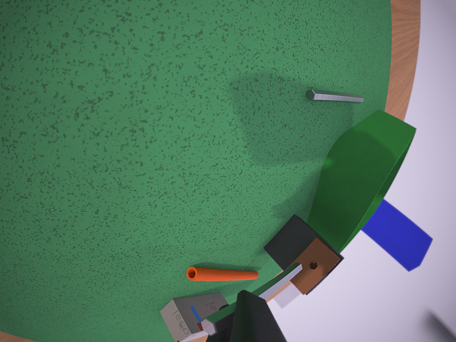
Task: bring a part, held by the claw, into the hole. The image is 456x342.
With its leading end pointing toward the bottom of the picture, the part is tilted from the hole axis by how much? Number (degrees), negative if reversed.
-12

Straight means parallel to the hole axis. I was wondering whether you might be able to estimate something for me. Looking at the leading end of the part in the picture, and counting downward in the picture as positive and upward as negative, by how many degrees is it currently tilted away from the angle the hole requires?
-12°

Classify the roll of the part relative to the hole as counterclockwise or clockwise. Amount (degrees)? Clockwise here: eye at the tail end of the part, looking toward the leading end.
Can't tell exactly from this view: probably between 10° clockwise and 19° counterclockwise. I'd look again from closer, or from another side.

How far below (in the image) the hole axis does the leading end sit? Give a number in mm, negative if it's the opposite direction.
-1.5

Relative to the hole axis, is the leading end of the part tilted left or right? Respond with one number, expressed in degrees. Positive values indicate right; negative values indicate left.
+4

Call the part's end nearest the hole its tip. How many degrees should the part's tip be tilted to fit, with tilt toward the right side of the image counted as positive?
-4°
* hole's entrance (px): [313, 265]
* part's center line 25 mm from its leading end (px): [280, 280]
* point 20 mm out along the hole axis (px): [307, 267]

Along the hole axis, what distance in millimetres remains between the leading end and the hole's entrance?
Unclear when looking along the axis: probably 29 to 46 mm. A side view would help.
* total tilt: 12°
